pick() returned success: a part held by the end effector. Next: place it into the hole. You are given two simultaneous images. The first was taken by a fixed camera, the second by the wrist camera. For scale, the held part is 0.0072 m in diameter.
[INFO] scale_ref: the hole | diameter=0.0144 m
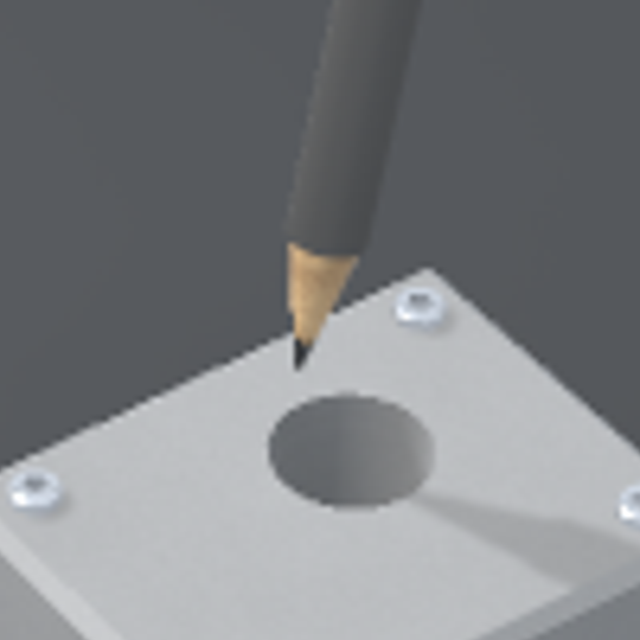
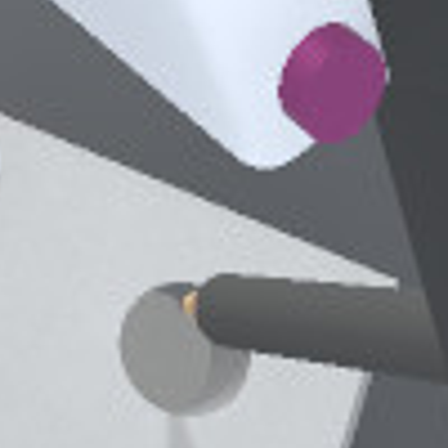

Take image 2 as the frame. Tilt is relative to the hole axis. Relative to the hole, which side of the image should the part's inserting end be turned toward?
Right

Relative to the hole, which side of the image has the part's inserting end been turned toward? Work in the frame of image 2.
Left

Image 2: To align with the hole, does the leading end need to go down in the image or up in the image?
Down

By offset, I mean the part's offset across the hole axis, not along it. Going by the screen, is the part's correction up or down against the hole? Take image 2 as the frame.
The correction is down on the screen.

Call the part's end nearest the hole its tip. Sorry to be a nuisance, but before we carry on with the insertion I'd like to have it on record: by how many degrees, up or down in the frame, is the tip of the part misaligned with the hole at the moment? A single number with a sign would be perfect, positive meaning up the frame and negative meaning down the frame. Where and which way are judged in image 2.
+4°

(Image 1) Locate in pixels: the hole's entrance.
(351, 451)

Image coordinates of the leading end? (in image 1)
(298, 367)

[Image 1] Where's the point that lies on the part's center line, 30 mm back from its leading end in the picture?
(361, 77)

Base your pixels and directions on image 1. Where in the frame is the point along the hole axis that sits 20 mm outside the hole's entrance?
(361, 272)

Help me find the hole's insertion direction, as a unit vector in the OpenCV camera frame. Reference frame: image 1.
[0.00, 0.79, 0.62]

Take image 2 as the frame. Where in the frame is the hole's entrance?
(185, 349)

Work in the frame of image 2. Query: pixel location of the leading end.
(180, 304)

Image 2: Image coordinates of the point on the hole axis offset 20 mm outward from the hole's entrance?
(224, 347)

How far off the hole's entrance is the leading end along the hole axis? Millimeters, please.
9 mm

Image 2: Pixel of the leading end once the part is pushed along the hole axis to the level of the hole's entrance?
(165, 307)

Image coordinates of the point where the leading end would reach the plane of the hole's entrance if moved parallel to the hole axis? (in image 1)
(295, 443)
